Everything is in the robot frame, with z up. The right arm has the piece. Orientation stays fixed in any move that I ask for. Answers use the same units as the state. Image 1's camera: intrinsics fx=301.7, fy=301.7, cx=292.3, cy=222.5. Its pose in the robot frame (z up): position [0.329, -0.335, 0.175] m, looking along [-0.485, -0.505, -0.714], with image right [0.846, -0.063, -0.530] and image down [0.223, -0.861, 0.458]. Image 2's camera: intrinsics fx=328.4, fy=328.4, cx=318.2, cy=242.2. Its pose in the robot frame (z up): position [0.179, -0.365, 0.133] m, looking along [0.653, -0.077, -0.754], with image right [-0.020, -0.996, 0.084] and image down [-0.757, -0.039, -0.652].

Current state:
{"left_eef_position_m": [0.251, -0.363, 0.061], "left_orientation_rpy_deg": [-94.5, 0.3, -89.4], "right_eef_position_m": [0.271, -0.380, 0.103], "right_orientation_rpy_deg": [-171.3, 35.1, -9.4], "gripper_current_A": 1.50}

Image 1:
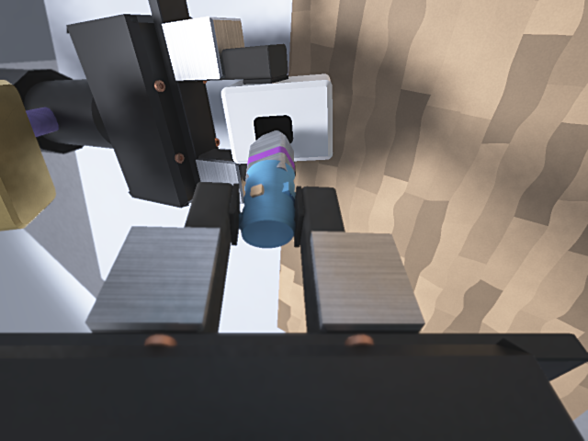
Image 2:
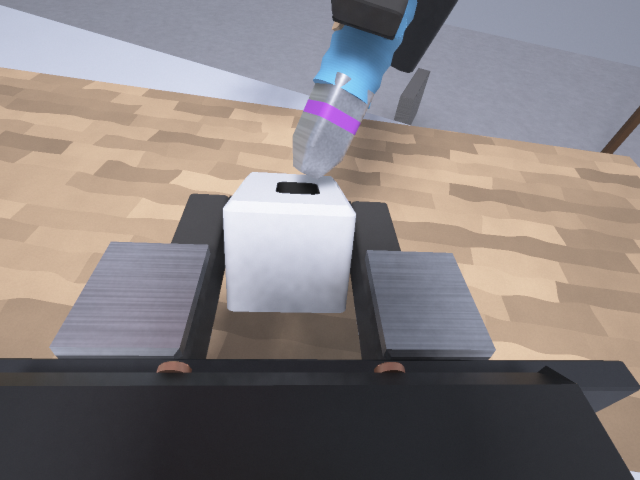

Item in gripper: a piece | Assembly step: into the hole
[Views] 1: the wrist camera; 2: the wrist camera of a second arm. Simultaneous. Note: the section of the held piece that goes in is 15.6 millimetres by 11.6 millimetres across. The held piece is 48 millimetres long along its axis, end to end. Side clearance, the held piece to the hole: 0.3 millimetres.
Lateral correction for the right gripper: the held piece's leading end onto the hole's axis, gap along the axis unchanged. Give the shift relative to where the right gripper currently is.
[0.000, 0.002, 0.000]
